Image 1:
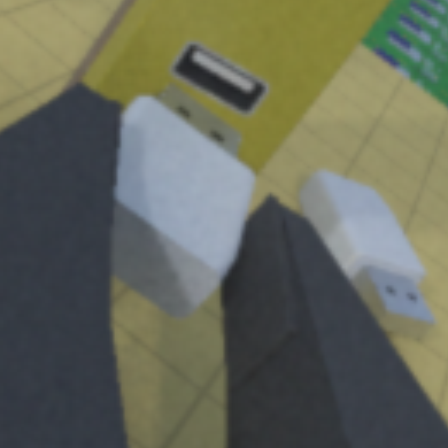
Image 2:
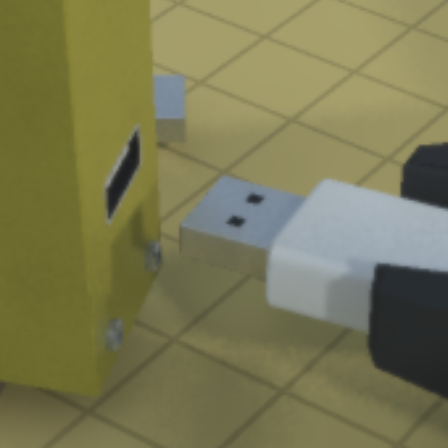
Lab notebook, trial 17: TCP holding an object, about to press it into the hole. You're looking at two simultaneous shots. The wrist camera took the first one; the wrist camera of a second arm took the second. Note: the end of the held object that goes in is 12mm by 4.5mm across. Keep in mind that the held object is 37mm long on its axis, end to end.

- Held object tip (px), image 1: (197, 119)
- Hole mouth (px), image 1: (219, 79)
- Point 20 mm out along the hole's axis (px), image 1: (220, 148)
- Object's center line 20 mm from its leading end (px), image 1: (170, 184)
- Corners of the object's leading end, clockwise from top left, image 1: (170, 80), (243, 134), (223, 158), (151, 104)
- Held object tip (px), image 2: (200, 214)
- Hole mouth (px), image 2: (123, 173)
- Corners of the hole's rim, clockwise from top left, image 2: (138, 125), (140, 162), (107, 222), (105, 185)
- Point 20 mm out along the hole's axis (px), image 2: (289, 200)
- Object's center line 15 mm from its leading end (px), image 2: (319, 246)
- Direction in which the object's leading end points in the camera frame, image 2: [-0.94, -0.28, 0.21]
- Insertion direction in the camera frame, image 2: [-0.98, -0.17, 0.09]
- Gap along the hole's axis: 9.8 mm
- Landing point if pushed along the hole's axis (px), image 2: (119, 201)
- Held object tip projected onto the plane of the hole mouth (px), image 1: (198, 87)

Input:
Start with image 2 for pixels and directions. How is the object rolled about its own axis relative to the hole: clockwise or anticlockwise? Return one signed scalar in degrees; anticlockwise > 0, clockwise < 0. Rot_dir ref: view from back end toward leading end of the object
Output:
-3

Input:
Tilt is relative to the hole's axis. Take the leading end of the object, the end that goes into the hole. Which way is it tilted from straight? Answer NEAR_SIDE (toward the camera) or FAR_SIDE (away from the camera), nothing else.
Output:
FAR_SIDE

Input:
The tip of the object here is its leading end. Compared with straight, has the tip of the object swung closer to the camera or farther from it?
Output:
farther

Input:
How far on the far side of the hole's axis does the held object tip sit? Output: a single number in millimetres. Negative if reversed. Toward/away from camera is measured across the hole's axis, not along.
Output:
0.2

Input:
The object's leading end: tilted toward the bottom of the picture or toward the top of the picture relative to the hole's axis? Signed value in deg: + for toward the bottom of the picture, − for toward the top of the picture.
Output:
-5

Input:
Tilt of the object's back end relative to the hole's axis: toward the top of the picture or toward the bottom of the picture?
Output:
Down

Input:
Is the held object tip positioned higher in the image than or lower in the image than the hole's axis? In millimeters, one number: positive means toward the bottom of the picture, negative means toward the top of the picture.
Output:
3.3

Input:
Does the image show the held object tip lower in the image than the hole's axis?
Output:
Yes

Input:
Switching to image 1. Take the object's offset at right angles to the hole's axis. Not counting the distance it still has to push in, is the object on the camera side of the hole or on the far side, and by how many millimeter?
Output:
On the far side, 1.4 mm.

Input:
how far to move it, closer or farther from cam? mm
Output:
closer, 1.4 mm
